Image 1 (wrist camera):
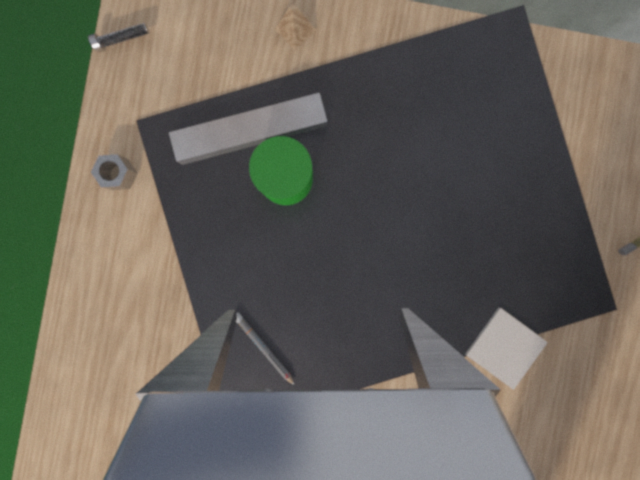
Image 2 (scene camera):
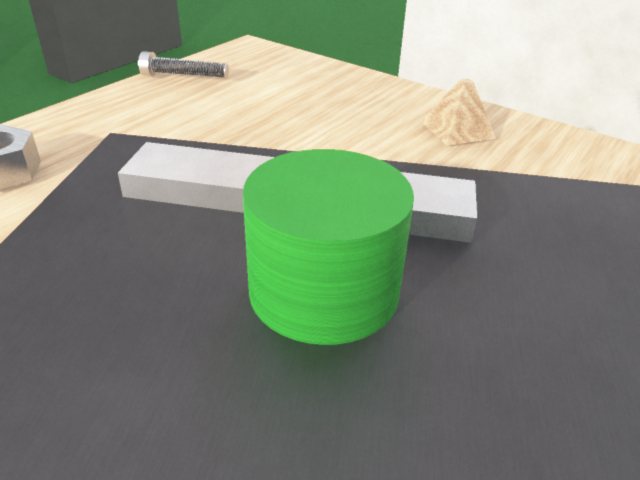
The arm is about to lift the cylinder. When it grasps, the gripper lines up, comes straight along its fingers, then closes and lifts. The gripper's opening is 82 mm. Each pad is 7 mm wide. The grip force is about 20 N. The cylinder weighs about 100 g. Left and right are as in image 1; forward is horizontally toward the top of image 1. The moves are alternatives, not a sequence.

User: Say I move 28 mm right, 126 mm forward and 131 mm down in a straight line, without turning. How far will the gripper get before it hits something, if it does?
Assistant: About 164 mm

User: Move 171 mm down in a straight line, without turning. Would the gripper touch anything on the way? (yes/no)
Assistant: yes

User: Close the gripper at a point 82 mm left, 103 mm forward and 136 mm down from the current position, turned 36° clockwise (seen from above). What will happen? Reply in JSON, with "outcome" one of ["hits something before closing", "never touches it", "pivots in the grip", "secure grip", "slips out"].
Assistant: {"outcome": "hits something before closing"}

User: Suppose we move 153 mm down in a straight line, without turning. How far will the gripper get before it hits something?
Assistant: All the way

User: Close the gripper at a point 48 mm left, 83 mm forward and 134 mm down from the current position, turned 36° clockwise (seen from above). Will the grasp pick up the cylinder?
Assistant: No

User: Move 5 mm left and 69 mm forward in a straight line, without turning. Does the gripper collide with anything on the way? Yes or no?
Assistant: No

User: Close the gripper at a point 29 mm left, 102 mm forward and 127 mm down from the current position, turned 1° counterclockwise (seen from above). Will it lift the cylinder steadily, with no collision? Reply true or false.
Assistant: true

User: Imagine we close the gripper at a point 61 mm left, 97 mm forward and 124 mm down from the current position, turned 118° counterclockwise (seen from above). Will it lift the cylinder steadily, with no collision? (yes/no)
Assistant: no

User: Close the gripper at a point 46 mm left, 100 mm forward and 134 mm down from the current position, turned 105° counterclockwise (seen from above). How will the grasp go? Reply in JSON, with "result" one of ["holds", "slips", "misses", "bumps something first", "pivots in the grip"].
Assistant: {"result": "holds"}

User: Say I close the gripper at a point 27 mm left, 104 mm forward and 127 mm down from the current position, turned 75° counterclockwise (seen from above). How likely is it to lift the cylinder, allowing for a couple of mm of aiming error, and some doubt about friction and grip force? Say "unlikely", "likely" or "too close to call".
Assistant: likely

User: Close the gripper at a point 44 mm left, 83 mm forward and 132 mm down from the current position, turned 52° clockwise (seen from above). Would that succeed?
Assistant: No

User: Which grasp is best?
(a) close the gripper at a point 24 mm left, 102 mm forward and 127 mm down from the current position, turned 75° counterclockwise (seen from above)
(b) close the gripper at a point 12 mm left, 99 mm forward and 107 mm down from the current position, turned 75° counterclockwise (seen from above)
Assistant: (a)

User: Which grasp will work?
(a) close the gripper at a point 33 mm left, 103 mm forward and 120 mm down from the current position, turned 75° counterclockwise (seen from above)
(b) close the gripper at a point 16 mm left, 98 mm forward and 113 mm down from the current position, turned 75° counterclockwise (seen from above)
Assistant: (a)

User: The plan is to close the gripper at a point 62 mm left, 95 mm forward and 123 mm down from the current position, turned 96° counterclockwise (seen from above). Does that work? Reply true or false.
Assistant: false
